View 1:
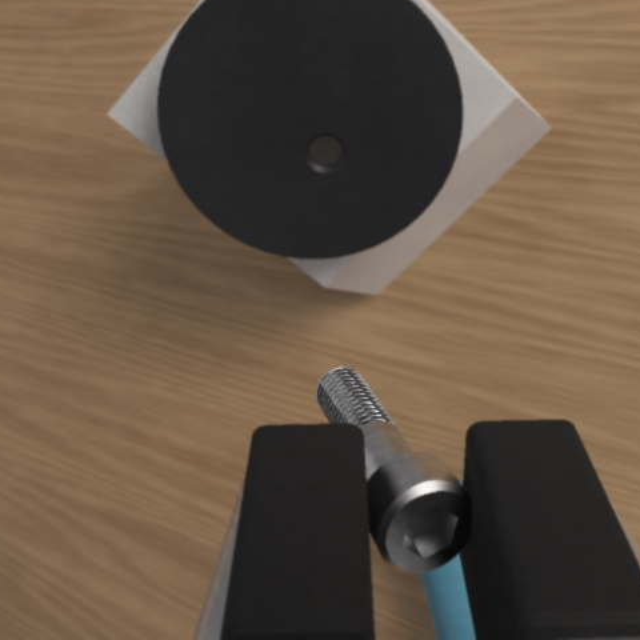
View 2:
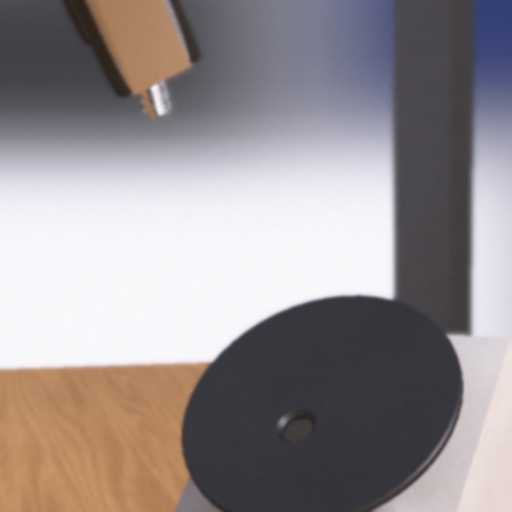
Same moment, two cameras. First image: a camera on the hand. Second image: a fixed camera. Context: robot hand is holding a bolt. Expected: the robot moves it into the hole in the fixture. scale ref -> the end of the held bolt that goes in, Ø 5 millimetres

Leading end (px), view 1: [339, 388]
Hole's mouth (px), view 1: [325, 152]
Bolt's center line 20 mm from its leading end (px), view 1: [414, 507]
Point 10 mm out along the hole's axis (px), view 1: [325, 169]
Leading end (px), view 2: [156, 106]
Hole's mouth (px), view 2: [296, 425]
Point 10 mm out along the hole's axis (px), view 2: [280, 394]
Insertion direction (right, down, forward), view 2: [0.30, 0.65, 0.69]
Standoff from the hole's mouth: 83.9 mm
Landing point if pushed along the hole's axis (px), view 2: [312, 425]
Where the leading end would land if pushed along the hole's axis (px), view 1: [336, 139]

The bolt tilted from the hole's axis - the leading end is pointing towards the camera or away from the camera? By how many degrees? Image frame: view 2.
Away, 16 degrees

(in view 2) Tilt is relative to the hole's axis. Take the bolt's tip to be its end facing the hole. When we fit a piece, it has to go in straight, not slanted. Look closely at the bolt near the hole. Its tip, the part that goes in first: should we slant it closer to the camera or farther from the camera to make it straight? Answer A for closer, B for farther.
A

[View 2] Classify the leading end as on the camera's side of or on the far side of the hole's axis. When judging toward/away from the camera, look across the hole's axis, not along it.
Camera's side

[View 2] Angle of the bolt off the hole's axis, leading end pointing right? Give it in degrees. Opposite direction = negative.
-7

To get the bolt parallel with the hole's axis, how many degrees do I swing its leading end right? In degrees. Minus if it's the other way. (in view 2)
7

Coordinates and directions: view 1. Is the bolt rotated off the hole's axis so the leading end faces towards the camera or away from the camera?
Away

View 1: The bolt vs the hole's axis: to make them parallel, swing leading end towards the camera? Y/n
Yes
